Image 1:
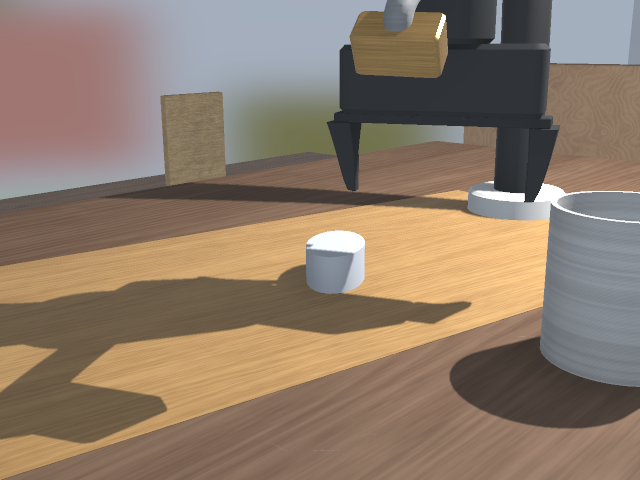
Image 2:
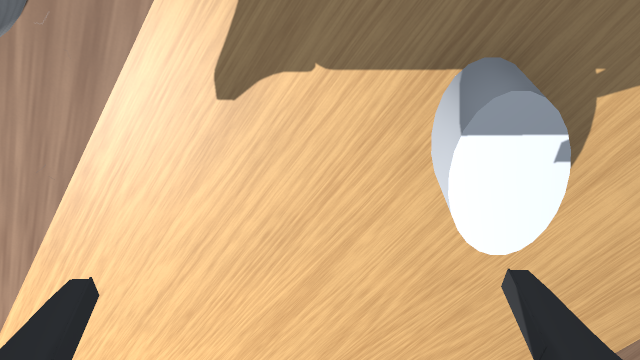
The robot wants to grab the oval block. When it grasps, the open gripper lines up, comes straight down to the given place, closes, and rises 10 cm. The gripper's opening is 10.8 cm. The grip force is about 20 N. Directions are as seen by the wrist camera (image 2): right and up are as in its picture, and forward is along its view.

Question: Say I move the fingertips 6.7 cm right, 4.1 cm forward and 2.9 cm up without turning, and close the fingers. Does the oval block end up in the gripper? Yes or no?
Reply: Yes
